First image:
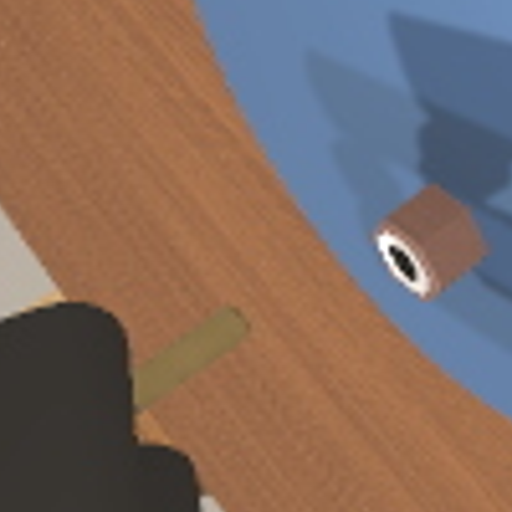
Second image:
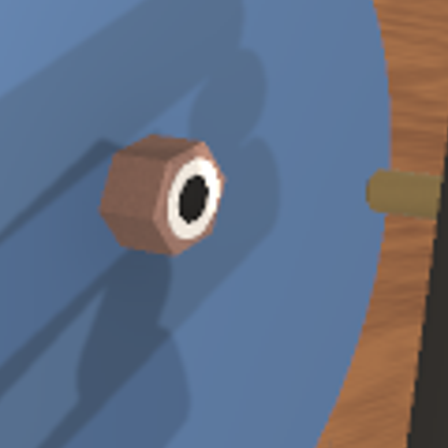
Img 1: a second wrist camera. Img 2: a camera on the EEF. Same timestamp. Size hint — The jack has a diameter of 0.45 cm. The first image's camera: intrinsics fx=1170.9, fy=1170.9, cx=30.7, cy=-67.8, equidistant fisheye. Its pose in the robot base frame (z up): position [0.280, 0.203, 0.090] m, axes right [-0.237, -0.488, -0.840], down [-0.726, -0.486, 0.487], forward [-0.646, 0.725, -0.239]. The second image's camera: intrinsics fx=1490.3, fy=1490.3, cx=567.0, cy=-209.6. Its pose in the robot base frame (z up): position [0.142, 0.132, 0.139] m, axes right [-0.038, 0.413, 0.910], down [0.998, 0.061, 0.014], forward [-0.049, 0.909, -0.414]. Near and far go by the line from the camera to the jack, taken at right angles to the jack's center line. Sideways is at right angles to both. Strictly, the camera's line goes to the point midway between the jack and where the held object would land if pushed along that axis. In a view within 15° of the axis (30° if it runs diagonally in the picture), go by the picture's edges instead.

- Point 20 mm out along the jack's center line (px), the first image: [246, 380]
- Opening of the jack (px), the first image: [404, 263]
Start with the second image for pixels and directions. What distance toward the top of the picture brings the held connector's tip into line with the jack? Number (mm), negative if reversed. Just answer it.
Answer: -3.3
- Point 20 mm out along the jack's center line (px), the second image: [372, 227]
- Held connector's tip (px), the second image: [373, 189]
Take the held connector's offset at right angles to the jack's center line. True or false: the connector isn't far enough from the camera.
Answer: False
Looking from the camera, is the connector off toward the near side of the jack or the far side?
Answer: Far side
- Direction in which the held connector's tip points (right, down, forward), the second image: [-0.91, 0.00, 0.42]
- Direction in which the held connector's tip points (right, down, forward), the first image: [0.83, -0.50, 0.23]
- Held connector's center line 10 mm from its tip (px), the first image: [161, 374]
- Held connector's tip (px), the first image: [241, 317]
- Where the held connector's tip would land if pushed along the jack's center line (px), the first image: [362, 230]
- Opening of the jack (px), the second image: [193, 198]
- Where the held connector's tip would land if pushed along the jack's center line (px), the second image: [237, 169]
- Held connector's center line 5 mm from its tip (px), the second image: [418, 195]
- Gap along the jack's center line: 15.8 mm
